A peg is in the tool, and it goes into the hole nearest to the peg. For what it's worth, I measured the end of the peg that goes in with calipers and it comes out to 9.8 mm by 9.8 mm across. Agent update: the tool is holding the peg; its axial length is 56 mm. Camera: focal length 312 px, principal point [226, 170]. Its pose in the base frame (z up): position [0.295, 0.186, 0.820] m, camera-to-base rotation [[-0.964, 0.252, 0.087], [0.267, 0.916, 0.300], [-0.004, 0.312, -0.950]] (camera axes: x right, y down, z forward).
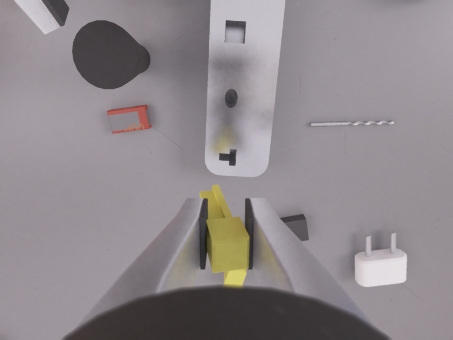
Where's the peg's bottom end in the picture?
[208, 193]
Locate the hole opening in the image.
[227, 157]
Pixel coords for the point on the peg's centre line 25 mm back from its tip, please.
[216, 216]
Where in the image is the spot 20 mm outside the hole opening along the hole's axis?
[227, 166]
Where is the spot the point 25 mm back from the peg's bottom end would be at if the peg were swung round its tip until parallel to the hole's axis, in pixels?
[205, 214]
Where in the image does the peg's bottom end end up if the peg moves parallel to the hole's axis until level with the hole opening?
[212, 168]
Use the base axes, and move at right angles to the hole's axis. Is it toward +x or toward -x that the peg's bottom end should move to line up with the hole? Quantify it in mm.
11 mm -x
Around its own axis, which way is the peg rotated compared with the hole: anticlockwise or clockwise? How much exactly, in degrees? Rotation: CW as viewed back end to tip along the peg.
3.3 degrees anticlockwise
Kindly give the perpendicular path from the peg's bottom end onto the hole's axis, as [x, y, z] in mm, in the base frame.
[-11.4, -4.5, 0.0]
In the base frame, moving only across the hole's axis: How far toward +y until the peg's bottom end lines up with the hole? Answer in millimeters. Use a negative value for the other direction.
-5
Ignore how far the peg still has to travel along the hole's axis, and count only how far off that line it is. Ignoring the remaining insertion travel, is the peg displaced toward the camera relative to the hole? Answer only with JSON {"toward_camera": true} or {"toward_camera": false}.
{"toward_camera": false}
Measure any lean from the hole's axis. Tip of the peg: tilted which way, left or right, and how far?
11.7° to the left
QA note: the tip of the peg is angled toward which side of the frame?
Left
